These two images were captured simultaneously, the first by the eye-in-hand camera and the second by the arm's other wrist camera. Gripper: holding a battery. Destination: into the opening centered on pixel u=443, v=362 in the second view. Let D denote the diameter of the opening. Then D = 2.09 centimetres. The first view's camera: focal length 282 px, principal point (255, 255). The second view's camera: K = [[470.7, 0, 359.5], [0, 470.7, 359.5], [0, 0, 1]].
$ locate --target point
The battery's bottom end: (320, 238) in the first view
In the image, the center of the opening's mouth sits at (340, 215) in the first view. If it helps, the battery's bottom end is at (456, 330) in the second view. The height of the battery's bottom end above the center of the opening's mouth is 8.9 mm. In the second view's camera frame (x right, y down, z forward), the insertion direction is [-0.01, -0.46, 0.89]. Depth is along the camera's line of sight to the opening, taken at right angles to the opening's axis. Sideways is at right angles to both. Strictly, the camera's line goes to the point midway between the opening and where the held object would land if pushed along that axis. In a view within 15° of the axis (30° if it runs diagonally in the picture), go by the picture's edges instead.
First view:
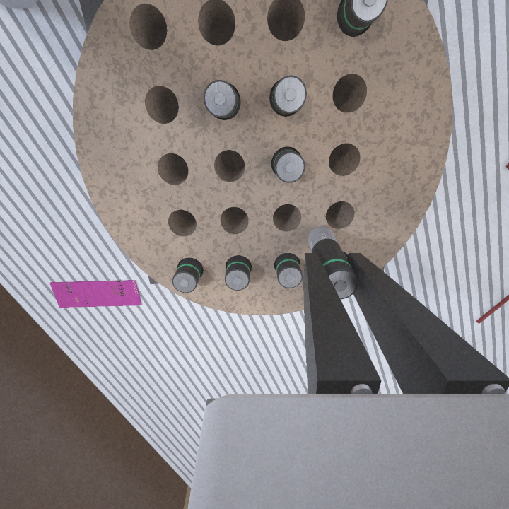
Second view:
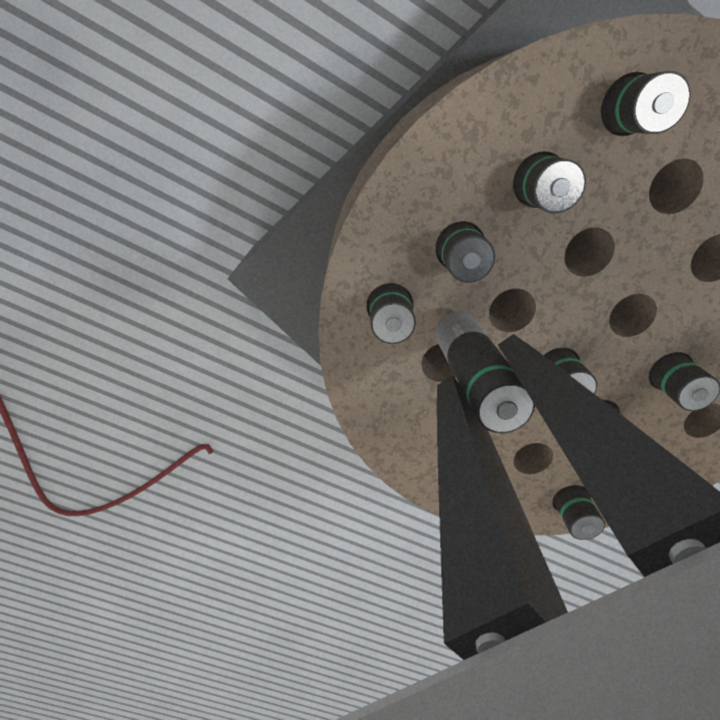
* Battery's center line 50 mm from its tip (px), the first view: (334, 271)
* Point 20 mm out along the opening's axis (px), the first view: (348, 224)
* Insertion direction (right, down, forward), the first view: [0.00, -0.43, 0.90]
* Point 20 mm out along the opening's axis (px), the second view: (451, 384)
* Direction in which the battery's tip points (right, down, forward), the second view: [-0.05, -0.43, 0.90]
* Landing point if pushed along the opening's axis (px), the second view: (452, 322)
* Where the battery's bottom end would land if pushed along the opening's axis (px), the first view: (318, 233)
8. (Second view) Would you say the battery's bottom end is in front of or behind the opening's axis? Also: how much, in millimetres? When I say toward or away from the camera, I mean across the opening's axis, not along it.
In front, 17.5 mm
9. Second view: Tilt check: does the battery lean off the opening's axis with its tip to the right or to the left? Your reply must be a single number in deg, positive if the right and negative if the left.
-3
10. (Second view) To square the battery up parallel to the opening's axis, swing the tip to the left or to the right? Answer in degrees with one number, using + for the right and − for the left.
3
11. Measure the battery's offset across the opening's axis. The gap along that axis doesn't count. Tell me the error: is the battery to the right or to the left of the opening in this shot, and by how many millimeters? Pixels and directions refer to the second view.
To the right, 10.6 millimeters
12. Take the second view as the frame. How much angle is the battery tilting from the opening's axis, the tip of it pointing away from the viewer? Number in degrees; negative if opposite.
1
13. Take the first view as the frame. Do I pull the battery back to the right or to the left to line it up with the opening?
right
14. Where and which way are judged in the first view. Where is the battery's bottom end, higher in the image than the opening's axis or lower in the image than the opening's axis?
Lower
